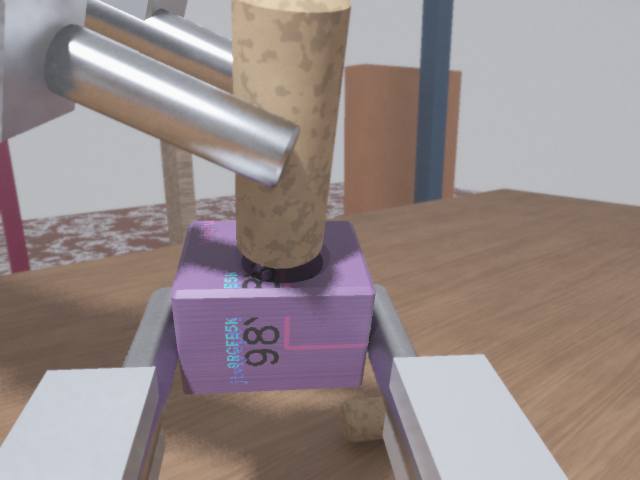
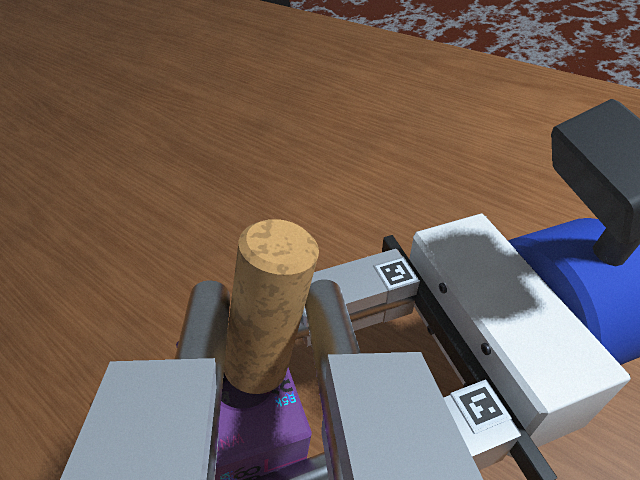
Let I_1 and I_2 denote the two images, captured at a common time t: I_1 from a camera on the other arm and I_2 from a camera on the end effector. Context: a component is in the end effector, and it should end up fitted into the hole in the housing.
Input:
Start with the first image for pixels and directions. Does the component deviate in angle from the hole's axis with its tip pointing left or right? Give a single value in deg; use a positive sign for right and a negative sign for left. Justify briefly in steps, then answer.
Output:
Tip at (279, 245)
50 mm back along its center line: (288, 58)
If it were straight, that would be at (283, 51)
The difference has a component of 5.7 px right
At about 4.67 px/mm, that's 5.7 / 4.67 = 1.2 mm
Its rear end leans asin(1.2 / 50) = 1° that way, so its tip points left
=> -1
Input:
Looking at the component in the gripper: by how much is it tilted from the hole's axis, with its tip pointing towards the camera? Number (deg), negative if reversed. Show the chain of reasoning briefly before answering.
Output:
Tip at (279, 245)
50 mm back along its center line: (288, 58)
If it were straight, that would be at (283, 51)
The difference has a component of 4.9 px closer to the camera
At about 0.82 px/mm, that's 4.9 / 0.82 = 6.0 mm
Its rear end leans asin(6.0 / 50) = 7° that way, so its tip points farther from the camera
=> -7
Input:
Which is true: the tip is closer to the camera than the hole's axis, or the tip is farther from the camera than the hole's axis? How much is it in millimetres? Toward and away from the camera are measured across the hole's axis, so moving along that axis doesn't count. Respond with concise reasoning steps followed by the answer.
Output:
The first image: tip at (279, 245), hole at (282, 254)
The second image: tip at (255, 368), hole at (244, 376)
Let g be the gap along the axis, d the offset away from the first image's camera, and s the offset to the right in the first image
s ≈ -0.9 mm
In the first image it looks 2.6 mm out along the axis: 0.84 g + 0.54 d = 2.6
In the second image it looks 4.0 mm across the axis (right is positive): -0.99 d - 0.17 s = 4.0
Solving: g = 5.6 mm, d = -3.9 mm
=> 3.9 mm closer
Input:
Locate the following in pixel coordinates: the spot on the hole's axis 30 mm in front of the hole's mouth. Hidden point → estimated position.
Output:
(285, 155)
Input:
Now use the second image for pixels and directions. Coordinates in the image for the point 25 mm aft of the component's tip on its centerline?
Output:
(263, 325)
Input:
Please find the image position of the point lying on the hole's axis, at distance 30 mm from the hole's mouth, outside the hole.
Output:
(242, 329)
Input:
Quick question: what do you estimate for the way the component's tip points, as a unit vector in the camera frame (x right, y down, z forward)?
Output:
[-0.20, 0.75, 0.63]
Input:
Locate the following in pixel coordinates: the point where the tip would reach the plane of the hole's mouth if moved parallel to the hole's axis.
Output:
(254, 376)
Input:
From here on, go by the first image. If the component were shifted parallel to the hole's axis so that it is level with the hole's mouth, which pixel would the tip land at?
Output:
(279, 262)
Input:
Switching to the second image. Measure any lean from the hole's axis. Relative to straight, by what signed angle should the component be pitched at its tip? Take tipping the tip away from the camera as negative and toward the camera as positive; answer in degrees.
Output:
-3°
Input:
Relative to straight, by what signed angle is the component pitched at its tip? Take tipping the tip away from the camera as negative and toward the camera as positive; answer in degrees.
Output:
+3°
